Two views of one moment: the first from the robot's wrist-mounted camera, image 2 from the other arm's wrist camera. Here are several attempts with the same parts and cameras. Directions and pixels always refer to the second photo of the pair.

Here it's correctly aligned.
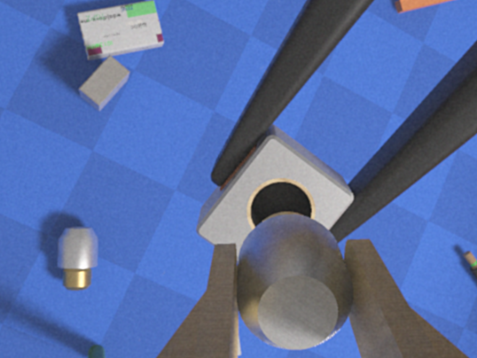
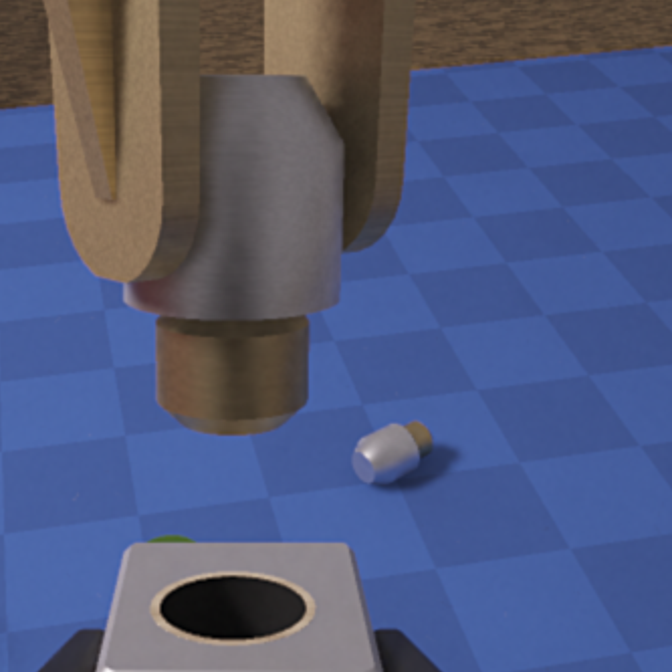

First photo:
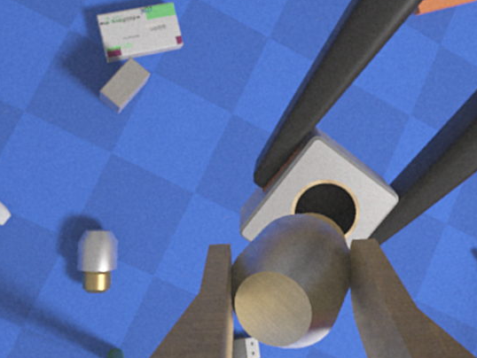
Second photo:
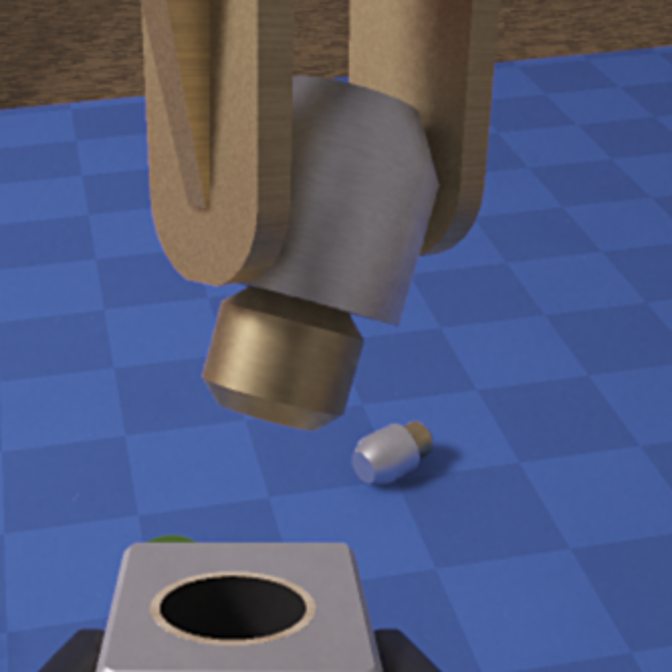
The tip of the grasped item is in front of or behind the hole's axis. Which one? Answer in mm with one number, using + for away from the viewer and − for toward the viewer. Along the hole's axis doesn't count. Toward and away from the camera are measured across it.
4
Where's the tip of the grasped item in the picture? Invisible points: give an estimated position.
(267, 416)
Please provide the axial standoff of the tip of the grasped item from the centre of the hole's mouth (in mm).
23
